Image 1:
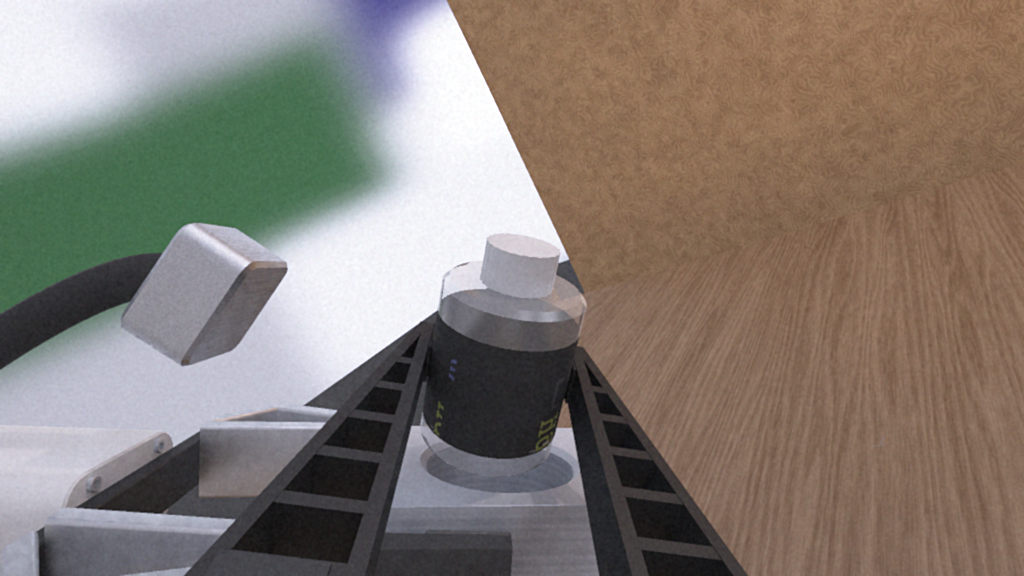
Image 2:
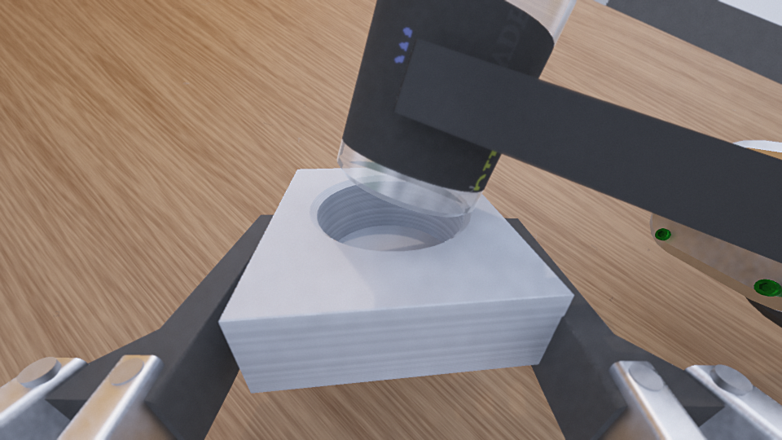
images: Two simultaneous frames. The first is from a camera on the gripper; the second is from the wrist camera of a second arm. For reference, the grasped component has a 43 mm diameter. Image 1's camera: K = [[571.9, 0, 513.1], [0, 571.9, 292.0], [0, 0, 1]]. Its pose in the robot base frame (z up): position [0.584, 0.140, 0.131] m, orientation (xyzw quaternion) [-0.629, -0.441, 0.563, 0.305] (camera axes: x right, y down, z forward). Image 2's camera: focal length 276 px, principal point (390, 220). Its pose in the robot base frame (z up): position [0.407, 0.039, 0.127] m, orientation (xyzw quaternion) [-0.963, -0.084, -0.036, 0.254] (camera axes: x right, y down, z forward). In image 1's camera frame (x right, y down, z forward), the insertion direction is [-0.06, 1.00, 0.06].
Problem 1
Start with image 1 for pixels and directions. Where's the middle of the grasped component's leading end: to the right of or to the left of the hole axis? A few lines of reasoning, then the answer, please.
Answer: Leading end at (485, 436), hole at (500, 460)
Gap along the axis ≈ 9.2 mm
Pushed straight in, it lands at (484, 464)
Its miss has a component of 16.0 px to the left
Scale that way ≈ 3.02 px/mm
Offset = 16.0 / 3.02 = 5.3 mm
Final answer: left

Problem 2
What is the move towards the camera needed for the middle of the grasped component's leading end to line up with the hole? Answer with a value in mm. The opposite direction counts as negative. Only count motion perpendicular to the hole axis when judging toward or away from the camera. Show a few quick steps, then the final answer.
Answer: Image 1: leading end at (485, 436), hole at (500, 460)
Image 2: leading end at (404, 185), hole at (390, 203)
Let g be the gap along the axis, d the offset away from image 1's camera, and s the offset to the right in image 1
s ≈ -5.3 mm
In image 1 it looks 7.1 mm out along the axis: 0.94 g + 0.34 d = 7.1
In image 2 it looks 4.3 mm across the axis (right is positive): -1.0 d + 0.04 s = 4.3
Solving: g = 9.2 mm, d = -4.5 mm
Final answer: -4.5

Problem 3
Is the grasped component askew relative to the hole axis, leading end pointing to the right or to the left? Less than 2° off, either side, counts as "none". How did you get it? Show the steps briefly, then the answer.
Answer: Leading end at (485, 436)
50 mm back along its center line: (513, 295)
If it were straight, that would be at (495, 283)
The difference has a component of 19.1 px to the right
At about 3.25 px/mm, that's 19.1 / 3.25 = 5.9 mm
Its tail end leans asin(5.9 / 50) = 7° that way, so its leading end points to the left
Final answer: left

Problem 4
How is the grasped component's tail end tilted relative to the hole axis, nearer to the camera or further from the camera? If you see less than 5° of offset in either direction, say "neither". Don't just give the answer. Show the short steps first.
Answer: If it were straight, the grasped component would be seen about 72° from end-on
It's seen about 55° from end-on
Its tail end leans 72 - 55 = 17° nearer to the camera, so its leading end points further from the camera
Final answer: nearer
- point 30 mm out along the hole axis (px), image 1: (505, 371)
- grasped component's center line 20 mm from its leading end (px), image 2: (429, 119)
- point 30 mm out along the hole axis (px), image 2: (391, 109)
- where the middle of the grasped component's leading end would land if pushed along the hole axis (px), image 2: (403, 211)
